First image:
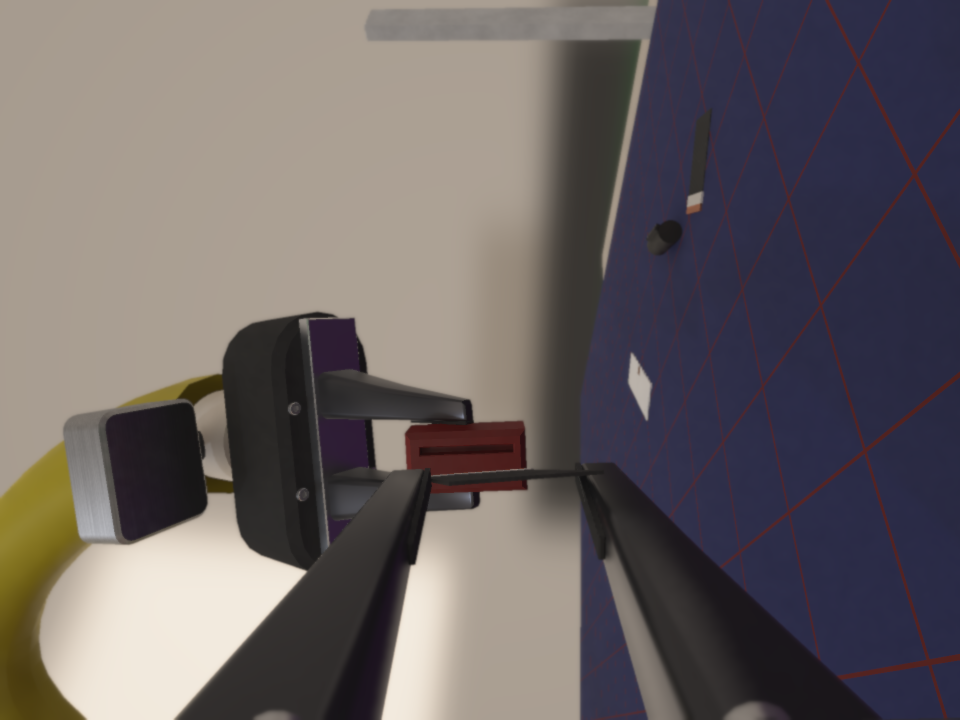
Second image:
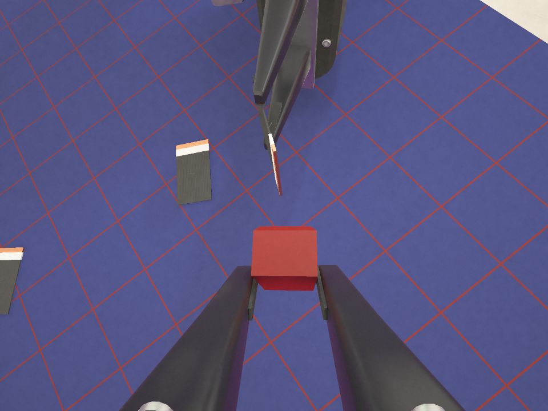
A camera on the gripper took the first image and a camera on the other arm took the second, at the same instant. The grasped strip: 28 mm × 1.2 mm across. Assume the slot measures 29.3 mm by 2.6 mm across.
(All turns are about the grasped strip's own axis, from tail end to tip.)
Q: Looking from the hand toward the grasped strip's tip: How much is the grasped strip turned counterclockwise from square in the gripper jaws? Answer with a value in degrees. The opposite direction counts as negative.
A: 2
